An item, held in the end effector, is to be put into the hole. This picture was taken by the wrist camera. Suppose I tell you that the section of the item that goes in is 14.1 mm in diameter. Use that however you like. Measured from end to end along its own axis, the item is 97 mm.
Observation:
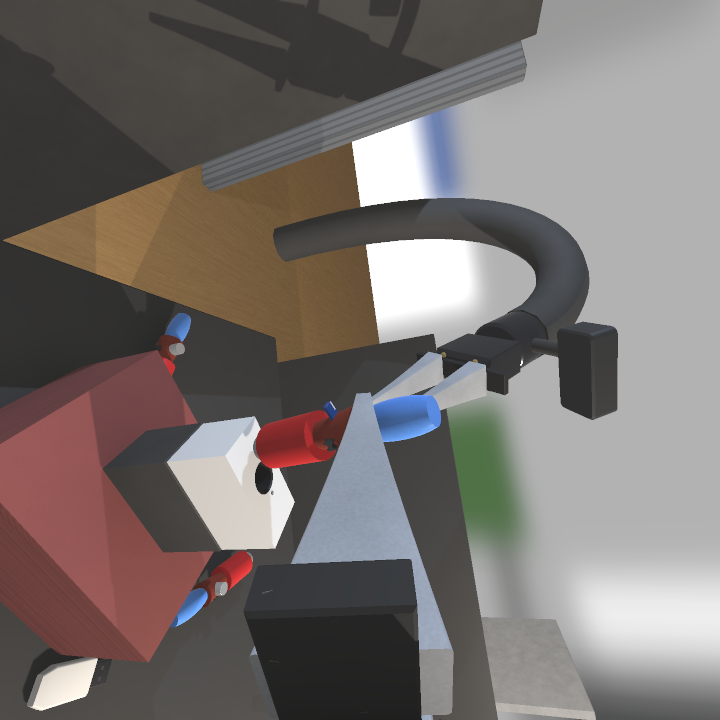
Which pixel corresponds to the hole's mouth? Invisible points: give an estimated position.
(264, 477)
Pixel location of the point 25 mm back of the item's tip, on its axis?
(297, 440)
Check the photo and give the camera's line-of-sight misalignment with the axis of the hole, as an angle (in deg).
57
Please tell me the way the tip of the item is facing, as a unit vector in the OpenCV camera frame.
[-0.80, 0.27, 0.53]
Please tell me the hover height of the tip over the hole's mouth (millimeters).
6.1
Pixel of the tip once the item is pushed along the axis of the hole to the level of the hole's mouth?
(253, 448)
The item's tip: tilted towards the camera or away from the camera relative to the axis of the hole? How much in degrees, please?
18° away
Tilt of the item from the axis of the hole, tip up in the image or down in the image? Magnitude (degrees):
3° down
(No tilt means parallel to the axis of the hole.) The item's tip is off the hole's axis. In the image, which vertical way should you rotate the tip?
Up
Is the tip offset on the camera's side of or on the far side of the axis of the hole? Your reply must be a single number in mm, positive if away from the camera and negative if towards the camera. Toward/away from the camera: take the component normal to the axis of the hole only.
-9.5
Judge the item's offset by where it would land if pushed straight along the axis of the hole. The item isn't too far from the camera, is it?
No, it isn't.
